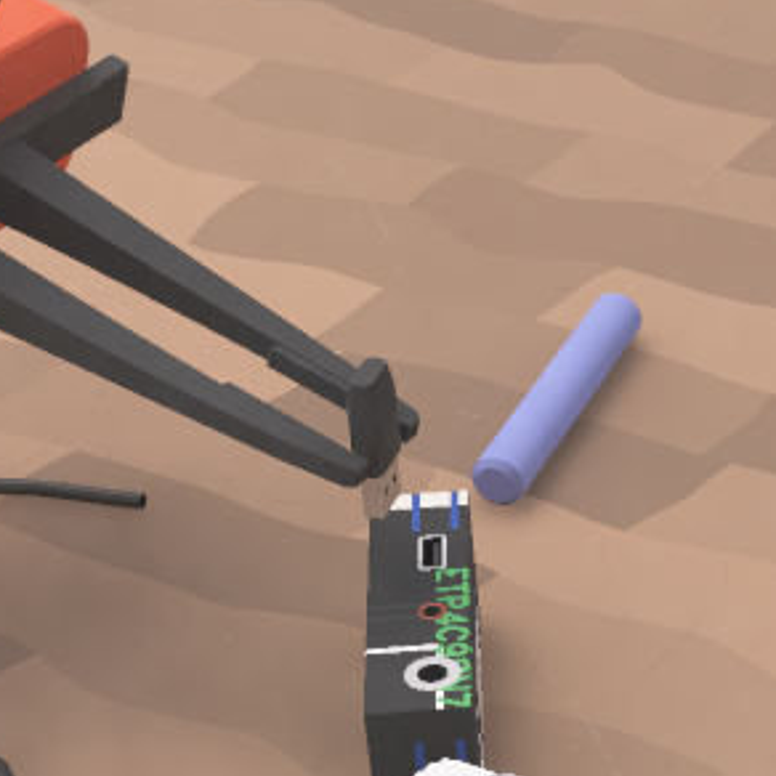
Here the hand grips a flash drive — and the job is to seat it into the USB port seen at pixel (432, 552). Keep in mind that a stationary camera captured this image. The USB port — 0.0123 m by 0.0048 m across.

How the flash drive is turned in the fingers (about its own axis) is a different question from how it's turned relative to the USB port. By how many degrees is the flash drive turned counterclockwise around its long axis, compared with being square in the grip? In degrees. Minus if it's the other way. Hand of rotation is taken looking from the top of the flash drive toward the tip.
13

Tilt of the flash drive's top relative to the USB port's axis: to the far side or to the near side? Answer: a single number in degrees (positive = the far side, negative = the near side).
0

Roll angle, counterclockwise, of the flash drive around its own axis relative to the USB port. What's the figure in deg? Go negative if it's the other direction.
-19

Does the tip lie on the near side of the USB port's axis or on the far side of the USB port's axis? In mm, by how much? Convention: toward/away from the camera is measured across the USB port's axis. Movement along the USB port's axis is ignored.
Near side, 5.0 mm

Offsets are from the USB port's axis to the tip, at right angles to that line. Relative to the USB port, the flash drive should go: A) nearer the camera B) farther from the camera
B

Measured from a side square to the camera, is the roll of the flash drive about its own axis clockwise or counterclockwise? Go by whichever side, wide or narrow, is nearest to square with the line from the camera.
Clockwise

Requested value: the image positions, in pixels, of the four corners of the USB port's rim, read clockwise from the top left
(421, 538), (442, 536), (443, 566), (421, 568)

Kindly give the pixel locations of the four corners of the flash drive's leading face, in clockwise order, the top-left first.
(383, 489), (402, 491), (383, 520), (364, 517)

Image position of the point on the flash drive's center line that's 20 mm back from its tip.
(374, 430)

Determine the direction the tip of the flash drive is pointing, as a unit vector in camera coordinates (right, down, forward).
[-0.04, 0.83, 0.56]

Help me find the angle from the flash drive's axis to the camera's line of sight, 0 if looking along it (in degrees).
57°

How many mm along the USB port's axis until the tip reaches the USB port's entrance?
18.1 mm

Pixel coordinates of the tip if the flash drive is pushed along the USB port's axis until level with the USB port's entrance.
(390, 569)

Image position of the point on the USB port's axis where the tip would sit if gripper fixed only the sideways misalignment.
(425, 488)
